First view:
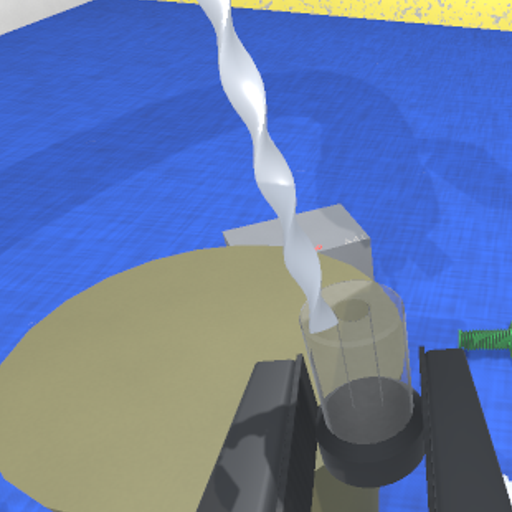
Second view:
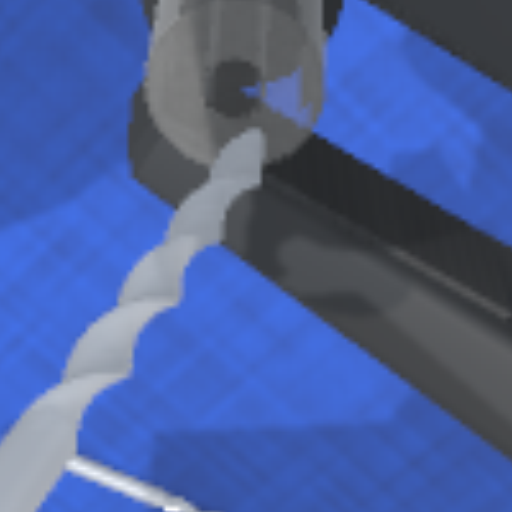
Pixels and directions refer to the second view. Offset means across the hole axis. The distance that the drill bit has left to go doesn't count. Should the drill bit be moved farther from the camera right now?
No
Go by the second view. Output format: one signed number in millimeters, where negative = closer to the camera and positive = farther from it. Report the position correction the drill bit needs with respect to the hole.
-3.7
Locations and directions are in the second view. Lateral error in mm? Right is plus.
1.3 mm
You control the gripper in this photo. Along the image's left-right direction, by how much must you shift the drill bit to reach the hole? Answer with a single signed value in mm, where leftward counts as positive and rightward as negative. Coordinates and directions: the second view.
+1.3 mm
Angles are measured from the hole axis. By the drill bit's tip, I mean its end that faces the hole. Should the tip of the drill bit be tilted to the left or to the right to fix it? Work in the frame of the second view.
The tip should be tilted to the left.
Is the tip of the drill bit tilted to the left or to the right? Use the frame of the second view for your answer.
The tip is tilted to the right.
